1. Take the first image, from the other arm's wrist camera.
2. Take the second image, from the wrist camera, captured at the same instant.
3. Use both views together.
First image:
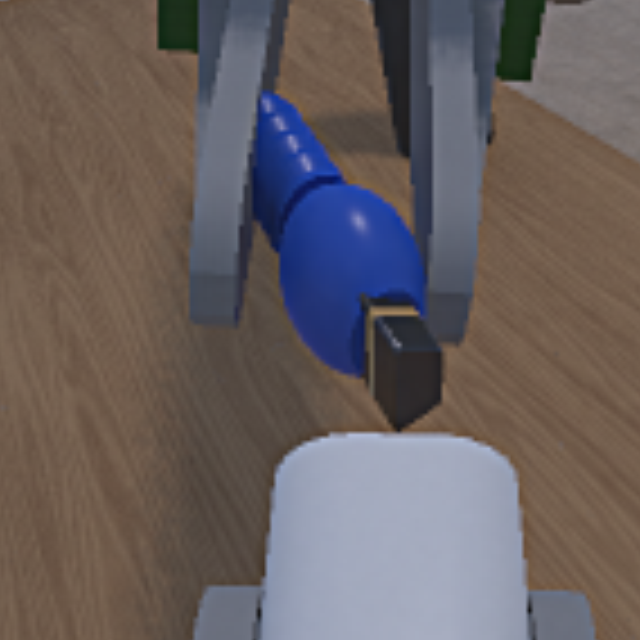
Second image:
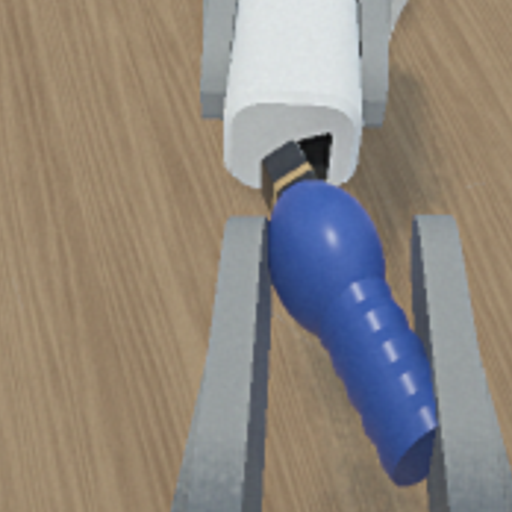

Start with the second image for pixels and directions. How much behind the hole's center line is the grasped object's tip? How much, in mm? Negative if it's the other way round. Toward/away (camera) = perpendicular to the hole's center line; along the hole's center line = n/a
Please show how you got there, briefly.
The second image: tip at (276, 170), hole at (312, 157)
The first image: tip at (419, 386), hole at (358, 521)
Let g be the gap along the axis, d the offset away from the second image's camera, and s the offset to the right in the second image
s ≈ -5.2 mm
In the second image it looks 1.9 mm out along the axis: 0.78 g + 0.62 d + 0.02 s = 1.9
In the first image it looks 12.3 mm out along the axis: 0.79 g - 0.61 d - 0.01 s = 12.3
Solving: g = 9.1 mm, d = -8.3 mm
Answer: -8.3
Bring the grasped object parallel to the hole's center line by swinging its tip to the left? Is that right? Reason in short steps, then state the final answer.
Tip at (276, 170)
30 mm back along its center line: (381, 364)
If it were straight, that would be at (264, 390)
The difference has a component of 117.1 px to the right
At about 8.95 px/mm, that's 117.1 / 8.95 = 13.1 mm
Its tail end leans asin(13.1 / 30) = 26° that way, so its tip points to the left
Answer: no
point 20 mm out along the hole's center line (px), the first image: (364, 363)
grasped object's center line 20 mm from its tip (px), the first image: (333, 252)
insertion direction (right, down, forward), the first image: [-0.02, 0.64, -0.77]
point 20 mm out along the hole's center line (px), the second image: (310, 275)
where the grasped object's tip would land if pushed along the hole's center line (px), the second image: (279, 120)
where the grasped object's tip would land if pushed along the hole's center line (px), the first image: (420, 463)
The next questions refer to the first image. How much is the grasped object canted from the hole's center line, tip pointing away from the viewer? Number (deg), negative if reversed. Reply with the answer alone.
+2
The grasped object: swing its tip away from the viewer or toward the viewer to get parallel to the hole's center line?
toward
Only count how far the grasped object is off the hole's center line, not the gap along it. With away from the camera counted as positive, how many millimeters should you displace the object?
8.2 mm
